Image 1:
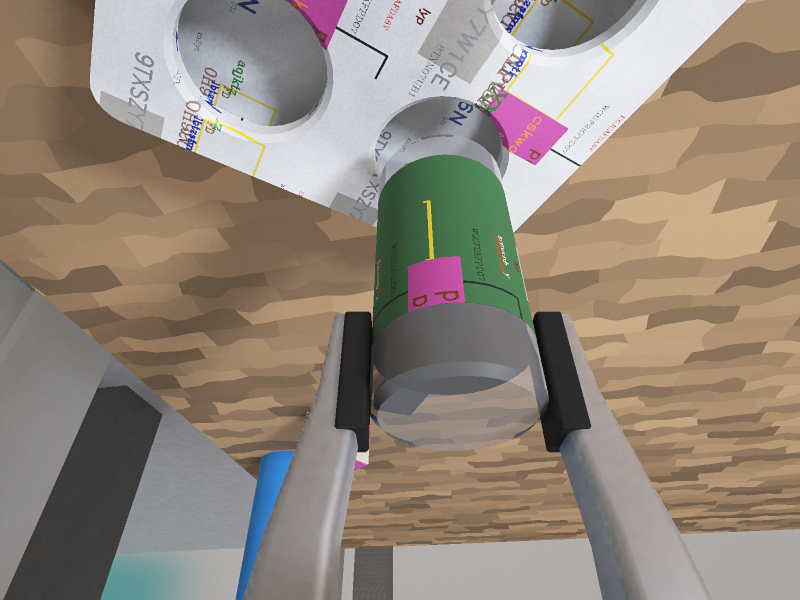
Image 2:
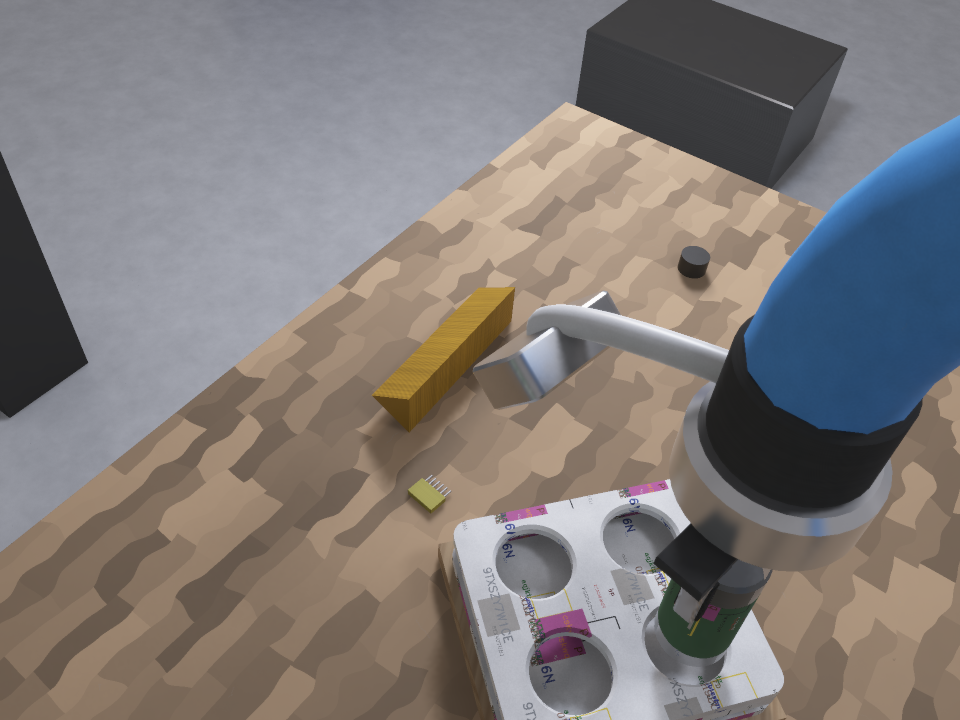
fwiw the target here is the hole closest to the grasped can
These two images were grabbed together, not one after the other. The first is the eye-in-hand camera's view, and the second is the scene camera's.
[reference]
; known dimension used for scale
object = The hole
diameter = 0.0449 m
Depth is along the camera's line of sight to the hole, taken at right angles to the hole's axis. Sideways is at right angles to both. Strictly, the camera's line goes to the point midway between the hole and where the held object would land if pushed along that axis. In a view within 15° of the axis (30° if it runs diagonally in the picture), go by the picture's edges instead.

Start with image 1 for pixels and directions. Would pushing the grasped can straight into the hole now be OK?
Yes. It's lined up and straight, so push it straight in.
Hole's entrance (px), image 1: [438, 163]
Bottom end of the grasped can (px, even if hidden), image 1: [439, 185]
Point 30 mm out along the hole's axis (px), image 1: [443, 220]
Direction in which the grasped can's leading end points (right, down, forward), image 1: [0.00, -0.77, 0.64]
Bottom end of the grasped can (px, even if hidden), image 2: [690, 632]
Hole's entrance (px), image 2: [686, 642]
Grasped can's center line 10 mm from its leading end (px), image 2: [695, 623]
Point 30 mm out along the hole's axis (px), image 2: [699, 617]
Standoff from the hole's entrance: 12.9 mm
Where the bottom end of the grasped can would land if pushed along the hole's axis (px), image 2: [685, 642]
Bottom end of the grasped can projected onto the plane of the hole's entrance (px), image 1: [437, 162]
